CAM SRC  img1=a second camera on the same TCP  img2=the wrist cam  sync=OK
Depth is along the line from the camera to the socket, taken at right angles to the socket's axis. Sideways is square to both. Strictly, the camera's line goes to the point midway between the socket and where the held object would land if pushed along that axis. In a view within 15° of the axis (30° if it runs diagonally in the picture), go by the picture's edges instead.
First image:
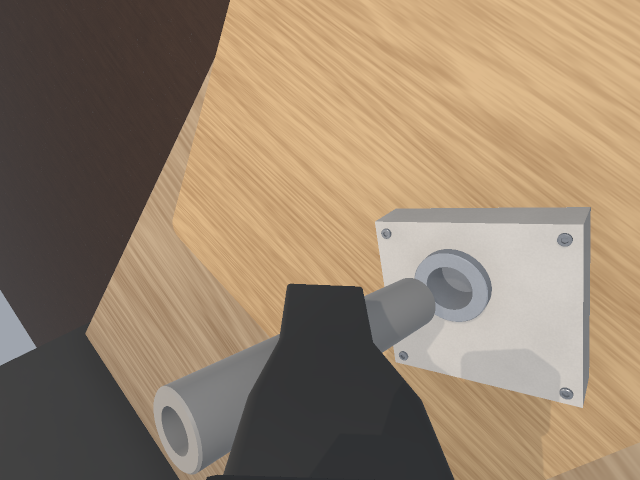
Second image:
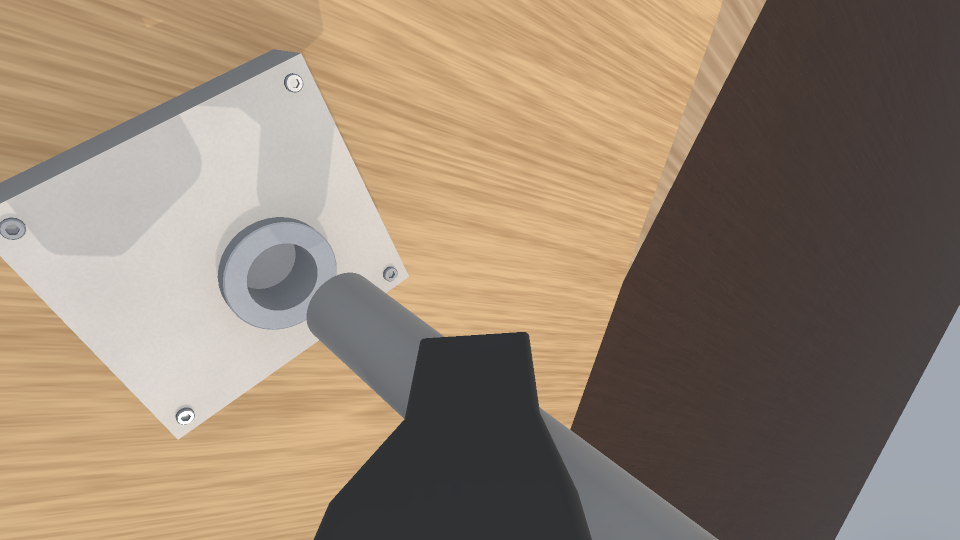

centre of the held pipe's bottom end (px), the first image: (412, 302)
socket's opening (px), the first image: (448, 288)
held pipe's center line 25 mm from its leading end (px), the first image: (375, 322)
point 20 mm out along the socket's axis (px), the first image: (430, 310)
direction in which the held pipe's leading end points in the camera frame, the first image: [0.67, -0.17, 0.73]
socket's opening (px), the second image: (283, 277)
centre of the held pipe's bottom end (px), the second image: (340, 306)
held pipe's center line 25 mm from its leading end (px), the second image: (399, 355)
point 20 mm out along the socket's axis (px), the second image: (310, 303)
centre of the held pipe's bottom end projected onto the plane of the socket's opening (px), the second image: (307, 277)
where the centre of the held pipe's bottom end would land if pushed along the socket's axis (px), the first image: (435, 278)
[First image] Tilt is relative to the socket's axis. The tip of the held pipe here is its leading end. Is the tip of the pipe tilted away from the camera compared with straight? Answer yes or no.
yes
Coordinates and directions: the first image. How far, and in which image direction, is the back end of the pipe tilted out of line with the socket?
10° to the left
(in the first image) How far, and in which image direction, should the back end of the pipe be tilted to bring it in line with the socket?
10° to the right
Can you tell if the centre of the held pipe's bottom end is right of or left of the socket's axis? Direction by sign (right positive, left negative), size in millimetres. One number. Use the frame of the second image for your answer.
6.8
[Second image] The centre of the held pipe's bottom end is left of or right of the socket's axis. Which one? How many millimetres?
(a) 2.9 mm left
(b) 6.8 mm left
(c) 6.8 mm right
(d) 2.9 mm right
c
